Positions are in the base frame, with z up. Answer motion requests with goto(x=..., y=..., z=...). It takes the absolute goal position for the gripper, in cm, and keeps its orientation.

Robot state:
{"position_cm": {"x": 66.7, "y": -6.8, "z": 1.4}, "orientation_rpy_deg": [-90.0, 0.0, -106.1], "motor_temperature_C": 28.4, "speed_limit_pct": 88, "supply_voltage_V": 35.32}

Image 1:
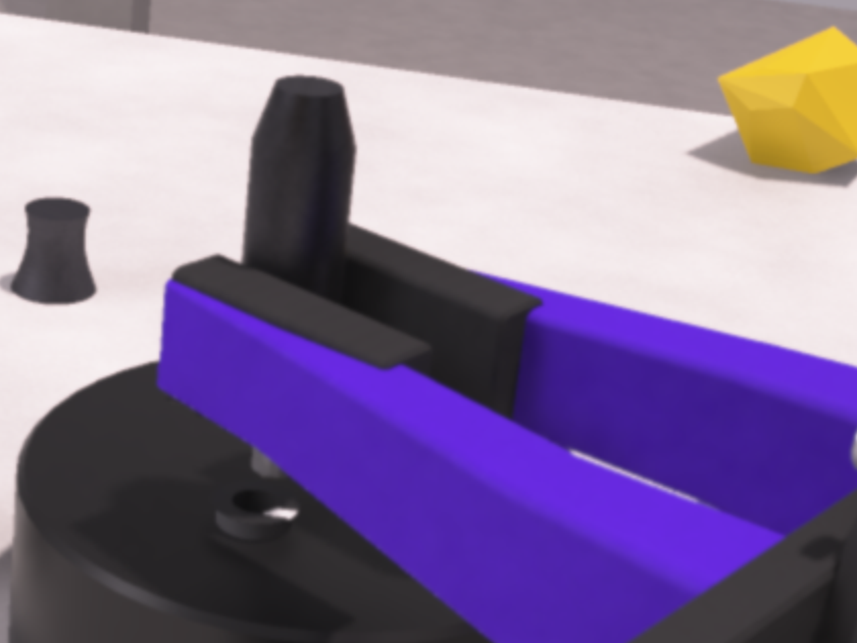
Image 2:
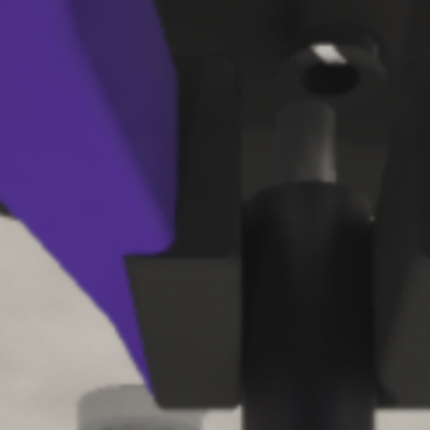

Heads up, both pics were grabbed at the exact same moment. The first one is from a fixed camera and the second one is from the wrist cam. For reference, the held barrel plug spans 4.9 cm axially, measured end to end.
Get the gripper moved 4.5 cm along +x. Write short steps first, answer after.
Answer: Now at {"x": 66.7, "y": -6.8, "z": 1.4}
Move by {"x": 4.5, "y": 0.0, "z": 0.0}
x: 66.7 + 4.5 = 71.2
y: -6.8 + 0.0 = -6.8
z: 1.4 + 0.0 = 1.4
So: goto(x=71.2, y=-6.8, z=1.4)

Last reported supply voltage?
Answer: 35.32 V

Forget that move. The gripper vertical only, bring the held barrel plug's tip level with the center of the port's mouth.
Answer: goto(x=66.7, y=-6.8, z=1.1)
